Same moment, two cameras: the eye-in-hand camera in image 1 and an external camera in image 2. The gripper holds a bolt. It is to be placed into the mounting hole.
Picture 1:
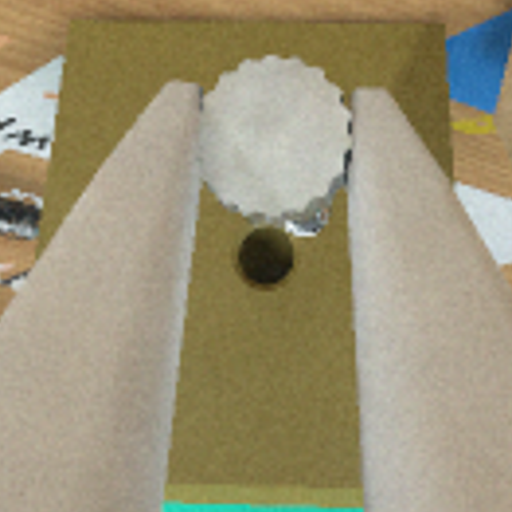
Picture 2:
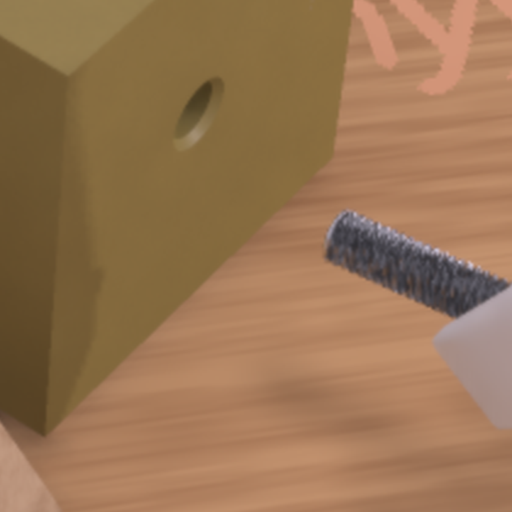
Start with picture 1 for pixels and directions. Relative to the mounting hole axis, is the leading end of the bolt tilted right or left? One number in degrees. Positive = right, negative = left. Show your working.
Leading end at [304, 208]
30 mm back along its center line: [279, 150]
If it were straight, that would be at [299, 132]
The difference has a component of 21.9 px left
At about 8.02 px/mm, that's 21.9 / 8.02 = 2.7 mm
Its back end leans asin(2.7 / 30) = 5° that way, so its leading end points right
So: 5
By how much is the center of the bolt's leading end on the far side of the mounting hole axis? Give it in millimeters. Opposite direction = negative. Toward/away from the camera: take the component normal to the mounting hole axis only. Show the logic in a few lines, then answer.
Picture 1: leading end at [304, 208], mounting hole at [266, 253]
Picture 2: leading end at [336, 234], mounting hole at [198, 114]
Let g be the gap along the axis, d the offset away from picture 1's camera, and s the offset to the right in picture 1
s ≈ 6.7 mm
In picture 1 it looks 4.8 mm out along the axis: 0.27 g + 0.96 d - 0.06 s = 4.8
In picture 2 it looks 24.2 mm out along the axis: 0.93 g + 0.32 d - 0.19 s = 24.2
Solving: g = 28.3 mm, d = -2.5 mm
So: -2.5
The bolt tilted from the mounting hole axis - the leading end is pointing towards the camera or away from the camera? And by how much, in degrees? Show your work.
Leading end at [304, 208]
30 mm back along its center line: [279, 150]
If it were straight, that would be at [299, 132]
The difference has a component of 14.6 px towards the camera
At about 7.95 px/mm, that's 14.6 / 7.95 = 1.8 mm
Its back end leans asin(1.8 / 30) = 3° that way, so its leading end points away from the camera
So: away, 3°
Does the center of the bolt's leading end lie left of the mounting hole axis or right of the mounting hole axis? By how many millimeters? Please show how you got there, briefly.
Leading end at [304, 208], mounting hole at [266, 253]
Gap along the axis ≈ 28.3 mm
Pushed straight in, it lands at [308, 263]
Its miss has a component of 40.6 px right
Scale that way ≈ 6.07 px/mm
Offset = 40.6 / 6.07 = 6.7 mm
So: right, 6.7 mm
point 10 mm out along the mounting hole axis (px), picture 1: [263, 235]
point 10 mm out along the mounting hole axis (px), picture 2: [256, 148]
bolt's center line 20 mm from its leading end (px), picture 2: [465, 292]
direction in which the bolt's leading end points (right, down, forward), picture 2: [-0.86, -0.36, 0.36]
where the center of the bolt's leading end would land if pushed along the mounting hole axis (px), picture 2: [169, 134]
